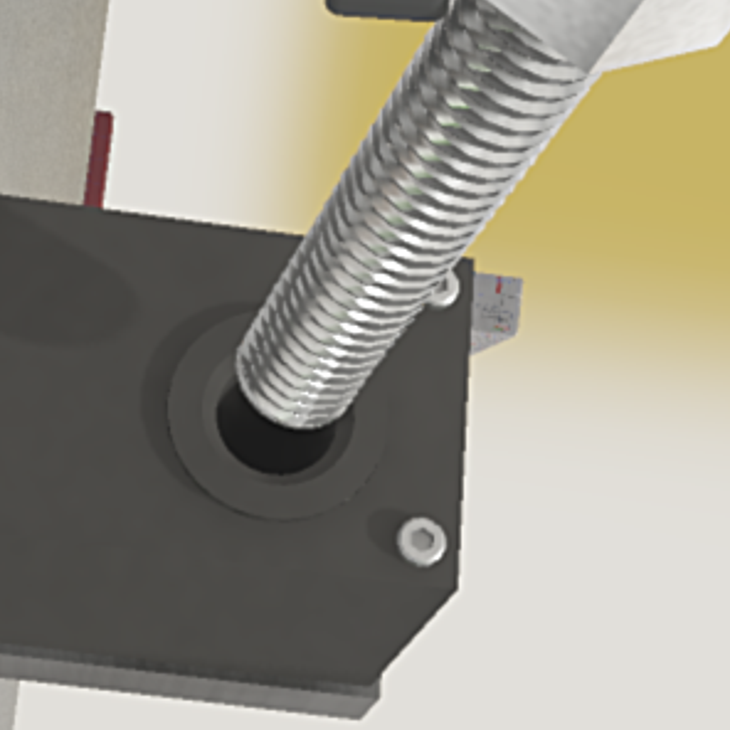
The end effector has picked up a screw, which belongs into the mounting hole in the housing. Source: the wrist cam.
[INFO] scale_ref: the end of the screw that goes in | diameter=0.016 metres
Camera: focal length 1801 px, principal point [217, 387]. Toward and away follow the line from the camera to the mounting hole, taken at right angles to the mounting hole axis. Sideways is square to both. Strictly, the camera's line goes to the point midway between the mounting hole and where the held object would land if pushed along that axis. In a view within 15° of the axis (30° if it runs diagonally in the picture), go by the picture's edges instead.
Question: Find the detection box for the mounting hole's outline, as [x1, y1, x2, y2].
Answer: [217, 354, 339, 470]
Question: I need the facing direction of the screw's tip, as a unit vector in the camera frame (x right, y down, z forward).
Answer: [-0.28, 0.46, 0.84]
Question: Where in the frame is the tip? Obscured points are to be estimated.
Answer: [293, 375]
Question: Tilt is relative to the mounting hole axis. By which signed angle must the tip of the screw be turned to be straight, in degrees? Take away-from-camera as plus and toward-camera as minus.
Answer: +10°
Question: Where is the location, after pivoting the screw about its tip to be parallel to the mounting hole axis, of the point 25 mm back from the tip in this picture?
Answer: [324, 295]
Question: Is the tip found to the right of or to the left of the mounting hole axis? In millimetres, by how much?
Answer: 0.0 mm
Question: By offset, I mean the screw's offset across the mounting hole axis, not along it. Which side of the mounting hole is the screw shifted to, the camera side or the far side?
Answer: The far side, 1.0 mm.
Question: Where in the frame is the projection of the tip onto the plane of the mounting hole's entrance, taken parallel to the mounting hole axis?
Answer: [281, 405]
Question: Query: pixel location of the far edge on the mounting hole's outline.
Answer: [299, 359]
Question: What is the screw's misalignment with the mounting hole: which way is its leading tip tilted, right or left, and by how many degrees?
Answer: Left, 7 degrees
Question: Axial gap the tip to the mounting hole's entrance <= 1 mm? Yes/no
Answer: No
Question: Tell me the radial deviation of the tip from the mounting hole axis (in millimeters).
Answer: 1.0 mm
